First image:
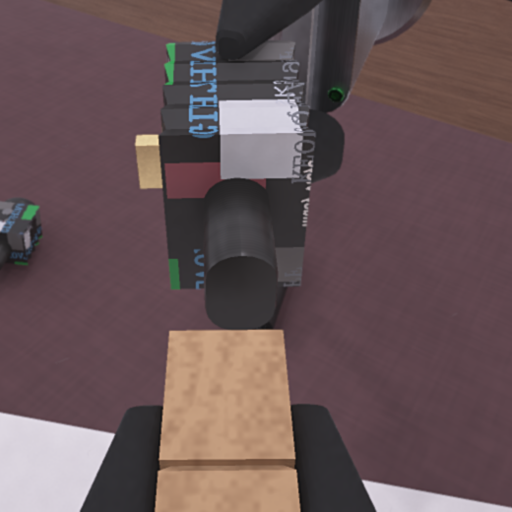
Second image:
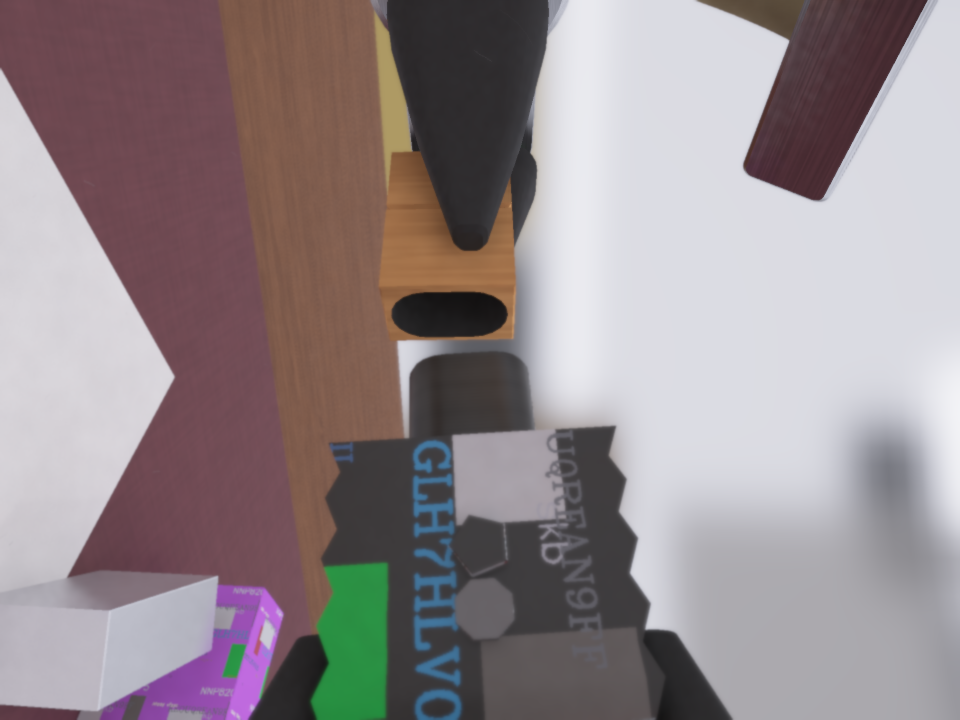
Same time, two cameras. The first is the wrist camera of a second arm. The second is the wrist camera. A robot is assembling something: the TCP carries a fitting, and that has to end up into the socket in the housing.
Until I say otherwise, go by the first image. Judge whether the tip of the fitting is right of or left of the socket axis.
right
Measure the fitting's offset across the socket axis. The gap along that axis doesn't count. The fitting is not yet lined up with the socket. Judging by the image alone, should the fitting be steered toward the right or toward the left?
Toward the left
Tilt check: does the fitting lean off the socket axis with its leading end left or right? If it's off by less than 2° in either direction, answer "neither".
neither
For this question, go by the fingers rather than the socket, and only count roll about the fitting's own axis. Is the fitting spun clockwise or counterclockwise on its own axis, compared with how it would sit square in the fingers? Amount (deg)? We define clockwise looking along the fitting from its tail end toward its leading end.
0°
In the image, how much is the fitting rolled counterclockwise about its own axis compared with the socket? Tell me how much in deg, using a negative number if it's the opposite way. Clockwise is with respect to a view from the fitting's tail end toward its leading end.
0
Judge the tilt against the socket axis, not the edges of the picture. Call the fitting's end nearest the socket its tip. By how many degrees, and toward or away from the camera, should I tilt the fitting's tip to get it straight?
3 degrees, toward the camera.
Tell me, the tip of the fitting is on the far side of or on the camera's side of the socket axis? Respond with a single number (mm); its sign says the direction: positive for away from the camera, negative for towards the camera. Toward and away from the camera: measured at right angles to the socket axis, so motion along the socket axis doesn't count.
-3.7
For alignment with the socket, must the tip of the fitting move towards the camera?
no
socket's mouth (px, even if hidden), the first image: [226, 380]
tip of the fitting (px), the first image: [241, 295]
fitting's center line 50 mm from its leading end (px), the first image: [231, 128]
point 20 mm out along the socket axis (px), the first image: [225, 287]
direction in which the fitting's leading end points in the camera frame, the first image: [0.03, 0.62, -0.78]
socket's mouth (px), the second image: [449, 315]
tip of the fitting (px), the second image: [468, 371]
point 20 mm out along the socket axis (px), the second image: [448, 405]
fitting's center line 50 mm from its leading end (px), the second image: [487, 680]
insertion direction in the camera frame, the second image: [-0.01, -0.83, 0.56]
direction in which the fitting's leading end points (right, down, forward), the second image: [-0.06, -0.84, 0.54]
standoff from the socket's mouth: 14.7 mm
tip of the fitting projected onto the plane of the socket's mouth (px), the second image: [468, 306]
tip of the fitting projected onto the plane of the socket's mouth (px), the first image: [243, 365]
